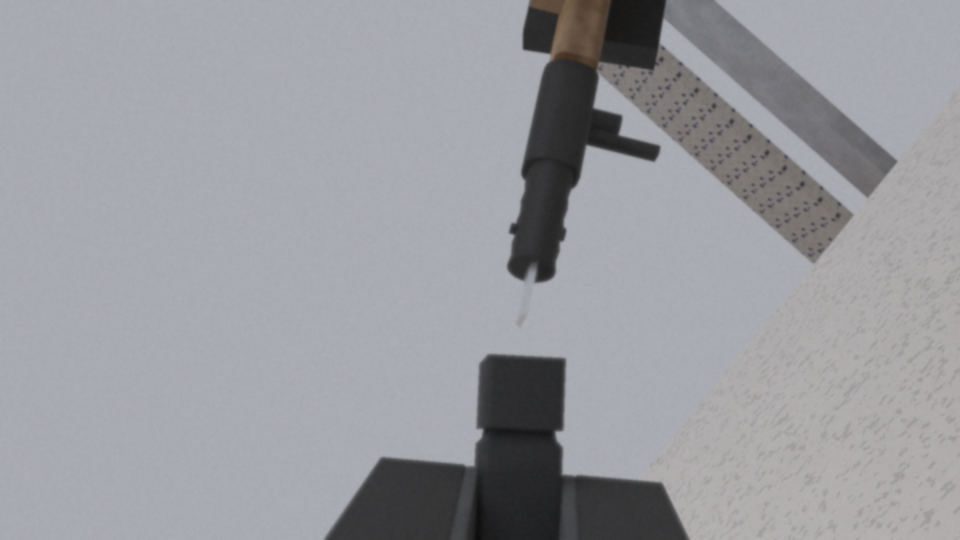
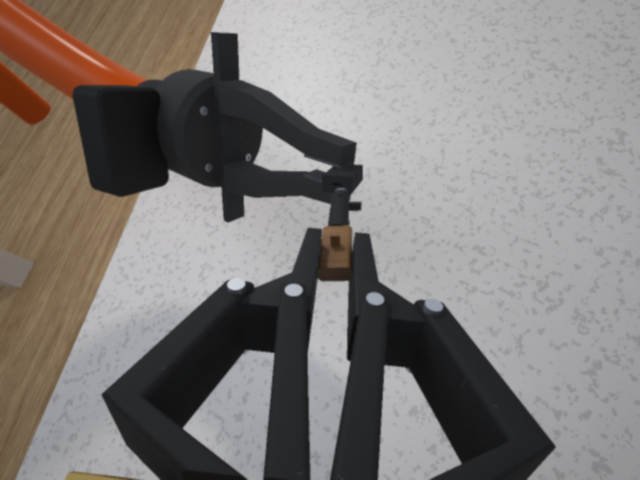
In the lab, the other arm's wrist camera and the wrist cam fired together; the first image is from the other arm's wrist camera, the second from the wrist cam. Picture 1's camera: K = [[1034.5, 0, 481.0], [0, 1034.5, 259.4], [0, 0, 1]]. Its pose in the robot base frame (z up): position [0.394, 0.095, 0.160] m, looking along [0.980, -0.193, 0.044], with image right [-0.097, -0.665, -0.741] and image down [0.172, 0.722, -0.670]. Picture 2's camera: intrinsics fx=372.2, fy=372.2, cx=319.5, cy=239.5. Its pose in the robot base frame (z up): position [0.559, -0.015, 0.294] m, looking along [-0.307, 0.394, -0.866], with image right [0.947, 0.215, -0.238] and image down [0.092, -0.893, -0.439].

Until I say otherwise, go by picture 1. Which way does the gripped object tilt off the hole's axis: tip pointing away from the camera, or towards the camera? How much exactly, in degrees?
Towards, 14 degrees

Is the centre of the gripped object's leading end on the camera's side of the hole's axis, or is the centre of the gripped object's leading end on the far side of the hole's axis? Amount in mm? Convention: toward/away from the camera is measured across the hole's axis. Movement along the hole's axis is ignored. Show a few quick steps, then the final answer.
Picture 1: tip at [520, 320], hole at [520, 361]
Picture 2: tip at [341, 188], hole at [337, 184]
Let g be the gap along the axis, d the offset away from picture 1's camera, and s the offset to the right in picture 1
s ≈ -0.1 mm
In picture 1 it looks 4.8 mm out along the axis: 1.0 g - 0.08 d = 4.8
In picture 2 it looks 2.6 mm across the axis (right is positive): 0.81 d + 0.59 s = 2.6
Solving: g = 5.1 mm, d = 3.3 mm
Answer: Far side, 3.3 mm

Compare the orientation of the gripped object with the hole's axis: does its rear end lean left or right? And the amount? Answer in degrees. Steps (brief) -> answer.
Tip at [520, 320]
30 mm back along its center line: [563, 108]
If it were straight, that would be at [530, 78]
The difference has a component of 35.2 px right
At about 7.93 px/mm, that's 35.2 / 7.93 = 4.4 mm
Its rear end leans asin(4.4 / 30) = 8° that way, so its tip points left
Answer: Right, 8 degrees
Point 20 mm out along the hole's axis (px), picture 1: [527, 190]
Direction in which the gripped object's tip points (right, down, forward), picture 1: [-0.20, 0.89, -0.41]
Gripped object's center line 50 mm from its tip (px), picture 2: [335, 257]
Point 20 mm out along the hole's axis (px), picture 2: [323, 198]
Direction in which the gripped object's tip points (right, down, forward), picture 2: [0.08, -0.58, 0.81]
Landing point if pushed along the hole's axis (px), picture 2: [344, 185]
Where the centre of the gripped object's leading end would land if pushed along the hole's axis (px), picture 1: [519, 363]

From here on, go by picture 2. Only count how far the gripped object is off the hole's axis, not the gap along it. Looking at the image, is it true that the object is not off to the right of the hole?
No

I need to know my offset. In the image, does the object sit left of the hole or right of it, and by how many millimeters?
Right of it, 3.4 mm
